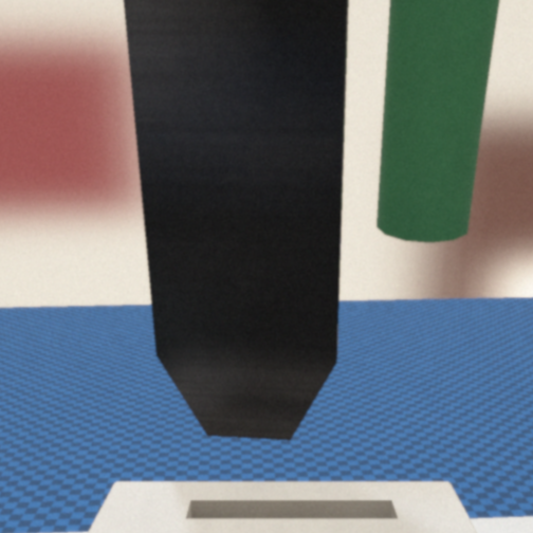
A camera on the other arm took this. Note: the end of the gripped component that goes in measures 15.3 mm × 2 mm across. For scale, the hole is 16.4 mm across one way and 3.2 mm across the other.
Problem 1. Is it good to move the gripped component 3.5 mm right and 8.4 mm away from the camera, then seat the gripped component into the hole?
Not yet. That move goes the wrong way. Tilt the gripped component's rear end 10° away from the camera, pivoting on its leading end. Roll it 6° counterclockwise, as seen from its rear end. Move the gripped component 3.5 mm right and 8.4 mm toward the camera. Then slide it straight in.
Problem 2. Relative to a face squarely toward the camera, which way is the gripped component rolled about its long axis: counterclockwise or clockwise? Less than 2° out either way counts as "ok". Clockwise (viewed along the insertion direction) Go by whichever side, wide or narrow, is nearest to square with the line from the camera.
Clockwise
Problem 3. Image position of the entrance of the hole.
x=291, y=509
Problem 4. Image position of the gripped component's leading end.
x=249, y=435
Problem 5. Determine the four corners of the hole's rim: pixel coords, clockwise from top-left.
x=190, y=500, x=391, y=500, x=398, y=518, x=185, y=518
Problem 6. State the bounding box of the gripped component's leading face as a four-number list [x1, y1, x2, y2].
[207, 430, 291, 440]
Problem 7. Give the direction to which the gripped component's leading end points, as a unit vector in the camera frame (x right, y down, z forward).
[0.01, 0.90, 0.44]
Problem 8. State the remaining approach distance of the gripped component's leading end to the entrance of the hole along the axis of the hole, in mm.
3.1 mm
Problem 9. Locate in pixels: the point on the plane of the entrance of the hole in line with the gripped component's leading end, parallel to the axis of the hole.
x=250, y=467
